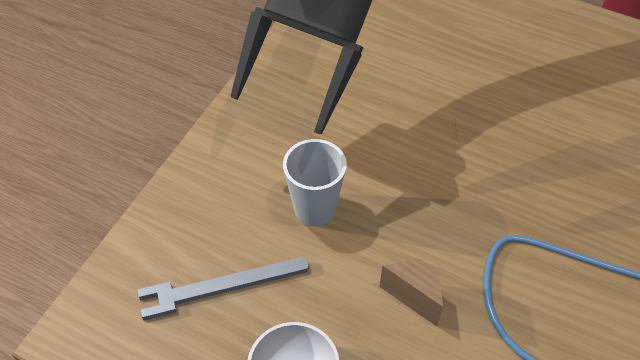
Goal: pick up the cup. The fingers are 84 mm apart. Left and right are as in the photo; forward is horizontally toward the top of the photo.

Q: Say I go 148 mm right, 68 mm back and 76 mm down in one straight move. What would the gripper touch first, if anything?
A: The cup
